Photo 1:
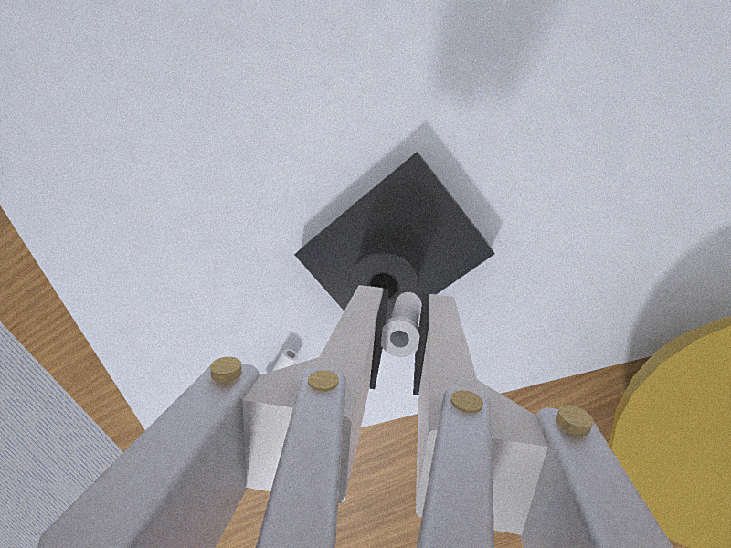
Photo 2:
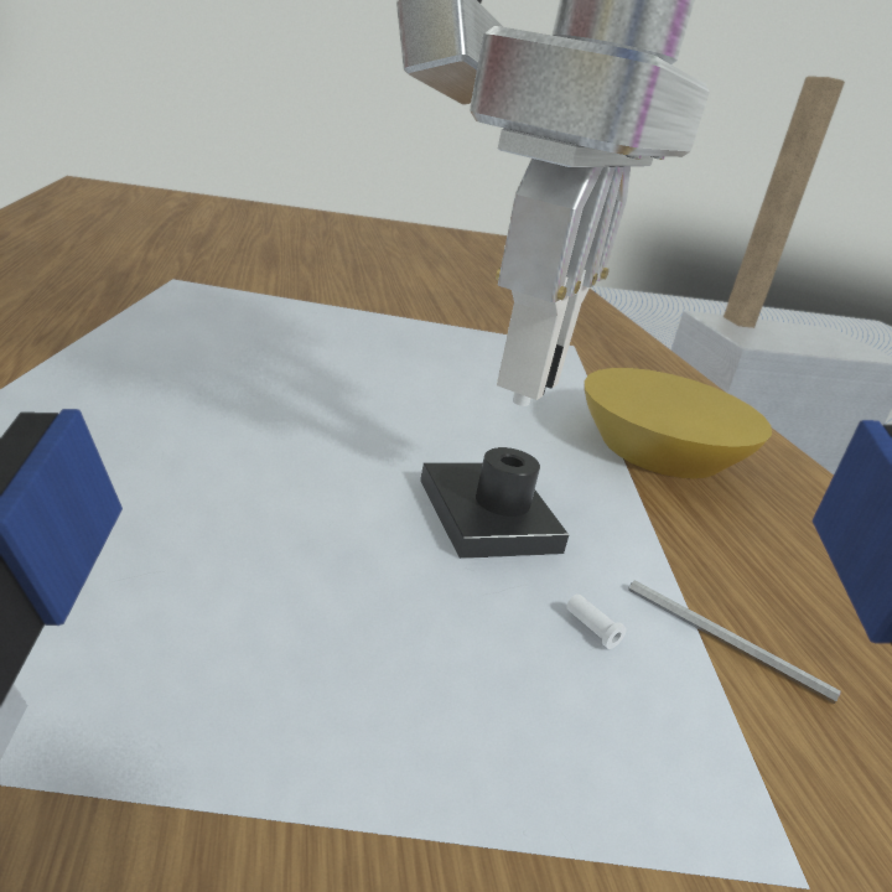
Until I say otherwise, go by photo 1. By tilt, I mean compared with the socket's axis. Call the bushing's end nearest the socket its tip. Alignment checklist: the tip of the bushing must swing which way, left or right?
left

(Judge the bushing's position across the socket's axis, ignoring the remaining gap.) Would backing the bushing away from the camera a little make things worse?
No

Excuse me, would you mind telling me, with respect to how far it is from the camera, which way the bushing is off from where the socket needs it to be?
Too near the camera

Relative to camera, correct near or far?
Far

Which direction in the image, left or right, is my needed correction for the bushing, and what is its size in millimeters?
Left, 8.2 mm
